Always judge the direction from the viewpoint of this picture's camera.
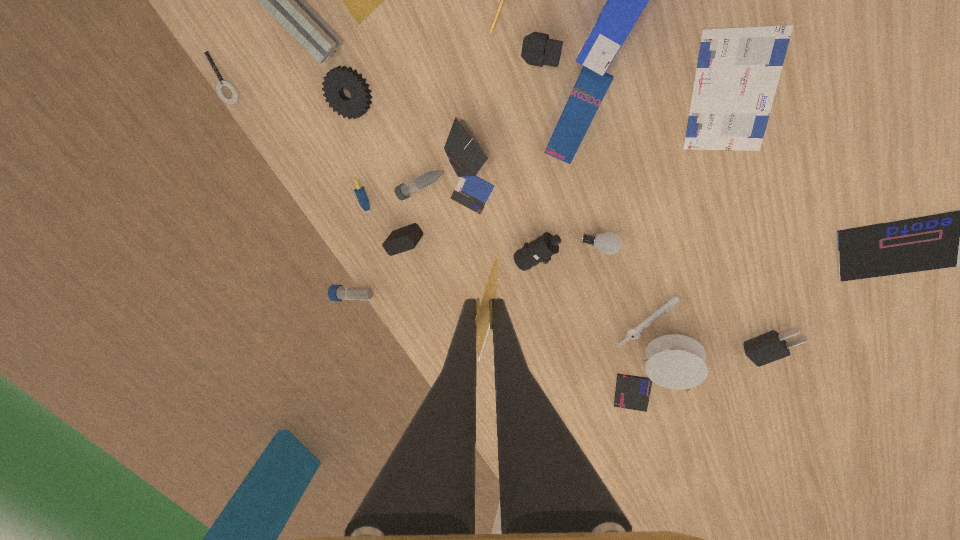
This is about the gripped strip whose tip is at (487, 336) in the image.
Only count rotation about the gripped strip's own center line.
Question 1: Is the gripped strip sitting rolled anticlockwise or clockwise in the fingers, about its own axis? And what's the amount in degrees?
clockwise, 18 deg
